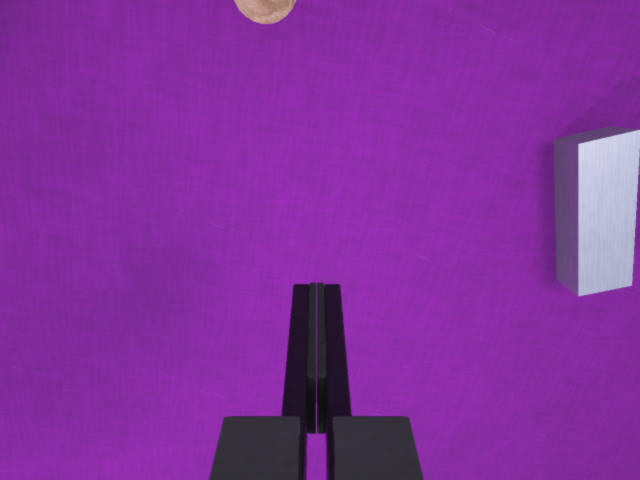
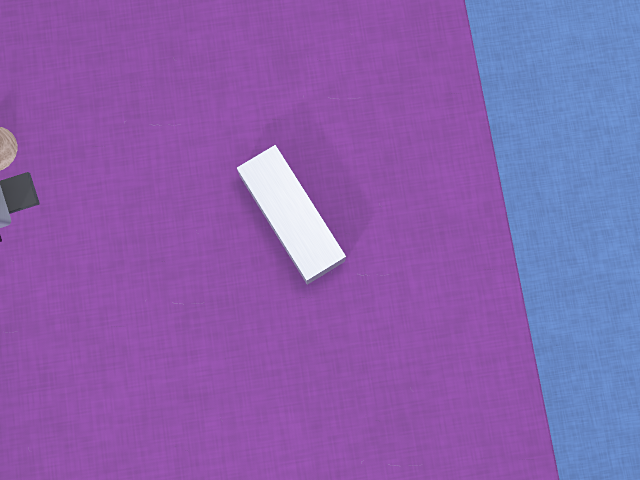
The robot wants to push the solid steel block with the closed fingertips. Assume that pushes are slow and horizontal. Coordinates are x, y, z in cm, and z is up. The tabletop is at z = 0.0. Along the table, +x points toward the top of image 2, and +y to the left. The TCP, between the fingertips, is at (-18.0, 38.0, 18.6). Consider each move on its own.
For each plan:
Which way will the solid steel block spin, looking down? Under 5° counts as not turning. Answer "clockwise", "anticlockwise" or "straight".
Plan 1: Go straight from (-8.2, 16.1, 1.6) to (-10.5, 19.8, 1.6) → anticlockwise
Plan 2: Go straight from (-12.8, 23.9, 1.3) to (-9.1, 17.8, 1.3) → clockwise
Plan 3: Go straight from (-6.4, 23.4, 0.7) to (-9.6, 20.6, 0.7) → straight
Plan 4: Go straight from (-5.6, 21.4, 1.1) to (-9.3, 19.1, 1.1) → straight
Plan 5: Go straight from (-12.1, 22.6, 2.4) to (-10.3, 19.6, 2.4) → clockwise
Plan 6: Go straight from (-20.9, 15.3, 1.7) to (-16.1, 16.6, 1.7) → straight
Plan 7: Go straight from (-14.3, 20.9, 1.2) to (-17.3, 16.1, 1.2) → anticlockwise
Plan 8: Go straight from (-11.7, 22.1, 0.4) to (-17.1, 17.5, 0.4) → straight
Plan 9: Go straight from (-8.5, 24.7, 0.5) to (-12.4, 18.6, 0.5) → clockwise
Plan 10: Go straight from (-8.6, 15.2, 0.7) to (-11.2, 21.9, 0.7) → anticlockwise
